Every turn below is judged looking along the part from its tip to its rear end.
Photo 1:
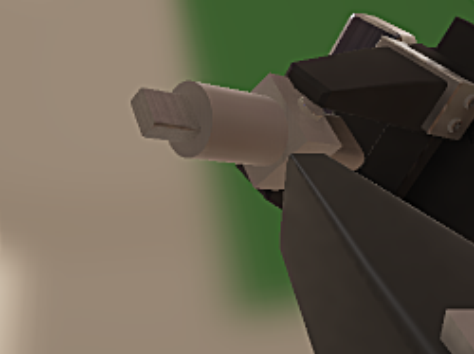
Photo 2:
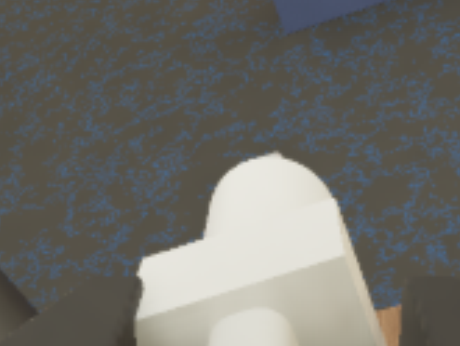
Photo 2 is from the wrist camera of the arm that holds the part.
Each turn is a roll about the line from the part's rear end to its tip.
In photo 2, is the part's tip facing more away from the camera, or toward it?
Away
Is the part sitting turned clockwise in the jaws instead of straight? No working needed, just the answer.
Yes
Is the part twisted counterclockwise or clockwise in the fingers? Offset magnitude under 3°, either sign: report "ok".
Clockwise
